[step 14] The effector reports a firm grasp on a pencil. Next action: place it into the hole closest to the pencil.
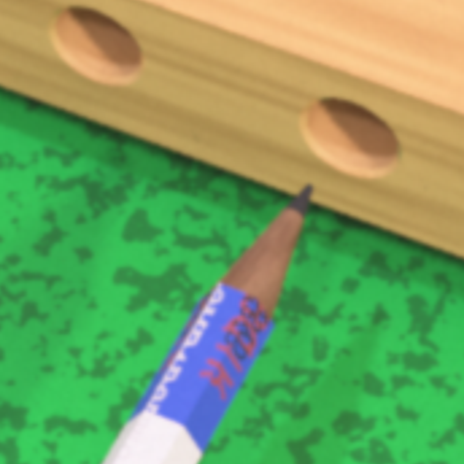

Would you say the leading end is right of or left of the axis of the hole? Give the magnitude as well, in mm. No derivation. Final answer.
1.3 mm left
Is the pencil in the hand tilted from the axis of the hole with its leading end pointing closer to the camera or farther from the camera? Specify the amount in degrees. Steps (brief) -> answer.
If it were straight, the pencil would be seen about 54° from end-on
It's seen about 54° from end-on
Its tail end leans 54 - 54 = 0°
Final answer: 0°
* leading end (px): (310, 186)
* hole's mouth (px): (350, 137)
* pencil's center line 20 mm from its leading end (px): (244, 300)
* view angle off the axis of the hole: 53°
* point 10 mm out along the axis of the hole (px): (318, 191)
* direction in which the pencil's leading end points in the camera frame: [0.46, -0.68, 0.57]
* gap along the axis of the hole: 10.4 mm
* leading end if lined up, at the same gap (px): (317, 194)
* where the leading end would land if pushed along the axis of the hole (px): (343, 130)
